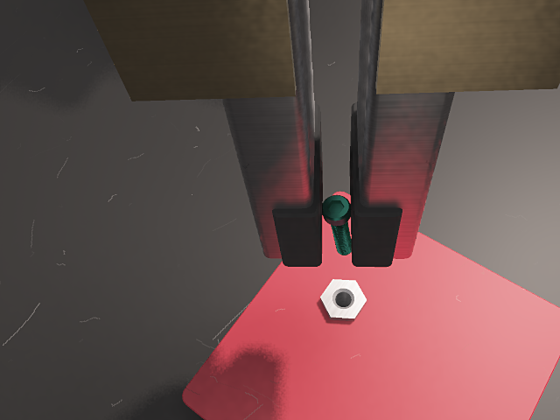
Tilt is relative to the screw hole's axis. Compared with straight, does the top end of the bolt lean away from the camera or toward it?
toward
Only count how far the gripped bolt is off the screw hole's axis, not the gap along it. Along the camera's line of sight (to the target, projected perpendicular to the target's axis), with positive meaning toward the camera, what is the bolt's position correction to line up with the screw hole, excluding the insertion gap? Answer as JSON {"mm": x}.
{"mm": -1.1}
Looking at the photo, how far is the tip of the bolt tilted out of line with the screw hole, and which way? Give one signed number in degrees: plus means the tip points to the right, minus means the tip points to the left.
5°
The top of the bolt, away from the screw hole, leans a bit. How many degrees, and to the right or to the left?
5° to the left
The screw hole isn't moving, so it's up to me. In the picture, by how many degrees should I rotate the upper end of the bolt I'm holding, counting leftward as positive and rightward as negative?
-5°
